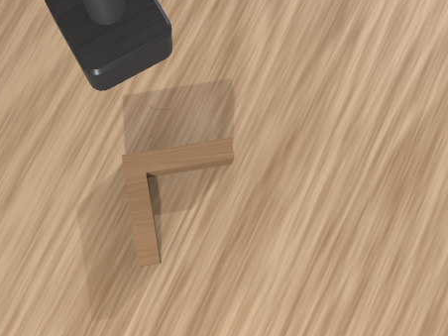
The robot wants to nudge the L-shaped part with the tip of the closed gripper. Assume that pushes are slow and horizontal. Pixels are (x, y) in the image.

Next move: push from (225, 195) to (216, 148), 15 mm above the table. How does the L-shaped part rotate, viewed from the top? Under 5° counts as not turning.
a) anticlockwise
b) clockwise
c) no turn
a
